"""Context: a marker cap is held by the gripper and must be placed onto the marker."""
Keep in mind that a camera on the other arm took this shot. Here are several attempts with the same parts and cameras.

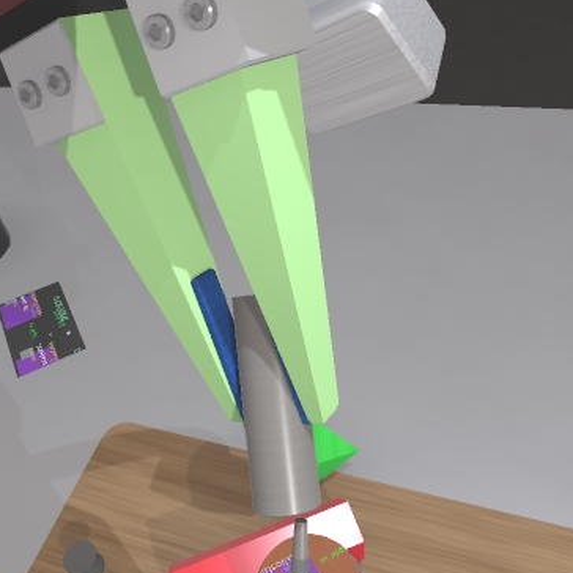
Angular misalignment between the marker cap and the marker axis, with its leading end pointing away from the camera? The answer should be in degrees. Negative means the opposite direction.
-5

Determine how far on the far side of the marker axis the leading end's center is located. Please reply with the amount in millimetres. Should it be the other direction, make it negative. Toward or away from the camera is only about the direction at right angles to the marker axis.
-1.0

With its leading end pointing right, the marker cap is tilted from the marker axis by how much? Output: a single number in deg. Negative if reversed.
7

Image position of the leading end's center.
(287, 507)

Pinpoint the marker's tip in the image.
(301, 520)

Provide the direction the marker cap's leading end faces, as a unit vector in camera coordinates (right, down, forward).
[0.11, 0.99, -0.11]

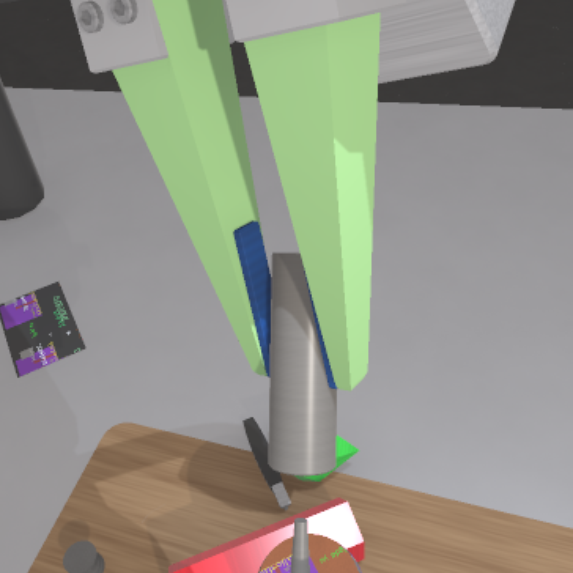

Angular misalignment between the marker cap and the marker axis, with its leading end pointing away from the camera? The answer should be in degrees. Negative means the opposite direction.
0

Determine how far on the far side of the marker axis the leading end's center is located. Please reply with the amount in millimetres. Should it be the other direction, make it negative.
0.0

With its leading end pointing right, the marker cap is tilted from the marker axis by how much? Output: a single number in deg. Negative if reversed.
0

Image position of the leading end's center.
(302, 465)

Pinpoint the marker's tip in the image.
(301, 520)

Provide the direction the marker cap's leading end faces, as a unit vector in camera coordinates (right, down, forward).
[-0.02, 1.00, -0.01]

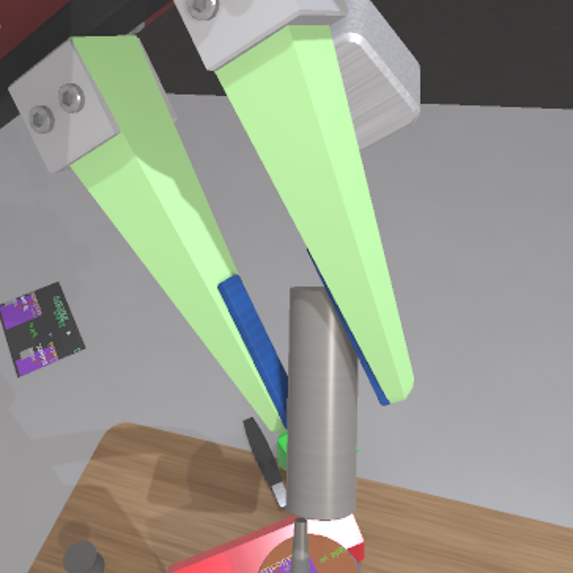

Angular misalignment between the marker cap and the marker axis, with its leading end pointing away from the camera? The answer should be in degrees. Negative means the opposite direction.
0

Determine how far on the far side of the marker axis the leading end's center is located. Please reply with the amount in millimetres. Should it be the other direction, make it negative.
-3.6

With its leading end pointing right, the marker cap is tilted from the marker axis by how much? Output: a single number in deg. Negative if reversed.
0

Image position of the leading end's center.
(320, 507)

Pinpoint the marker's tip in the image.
(301, 520)

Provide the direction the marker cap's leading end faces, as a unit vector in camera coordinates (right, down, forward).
[-0.02, 1.00, -0.01]
